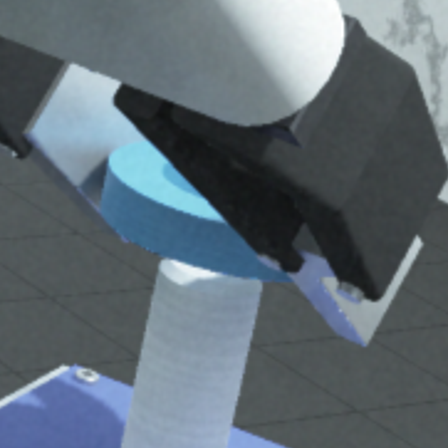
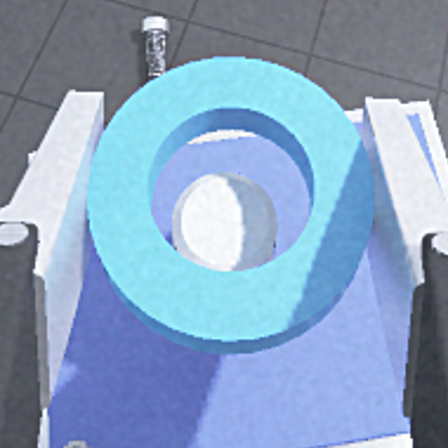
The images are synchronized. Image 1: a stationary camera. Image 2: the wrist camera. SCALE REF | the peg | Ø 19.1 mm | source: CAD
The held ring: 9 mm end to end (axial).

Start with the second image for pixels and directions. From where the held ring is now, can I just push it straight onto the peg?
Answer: Yes. It's lined up and straight, so guide it straight on.

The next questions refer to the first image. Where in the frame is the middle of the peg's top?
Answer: [212, 266]

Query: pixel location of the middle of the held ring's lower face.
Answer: [225, 232]

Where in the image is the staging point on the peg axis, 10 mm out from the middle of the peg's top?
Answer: [223, 216]

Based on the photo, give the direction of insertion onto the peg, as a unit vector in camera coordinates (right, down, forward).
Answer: [-0.16, 0.95, 0.28]

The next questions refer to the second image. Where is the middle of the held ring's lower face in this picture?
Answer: [230, 205]

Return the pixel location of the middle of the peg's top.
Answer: [224, 220]

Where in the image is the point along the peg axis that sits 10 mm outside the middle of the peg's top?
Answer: [225, 199]

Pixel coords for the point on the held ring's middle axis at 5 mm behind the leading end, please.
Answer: [231, 194]

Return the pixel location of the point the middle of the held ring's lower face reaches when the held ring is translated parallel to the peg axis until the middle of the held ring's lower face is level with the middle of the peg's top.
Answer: [230, 219]

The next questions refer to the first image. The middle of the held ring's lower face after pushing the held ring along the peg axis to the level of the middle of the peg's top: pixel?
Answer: [217, 268]
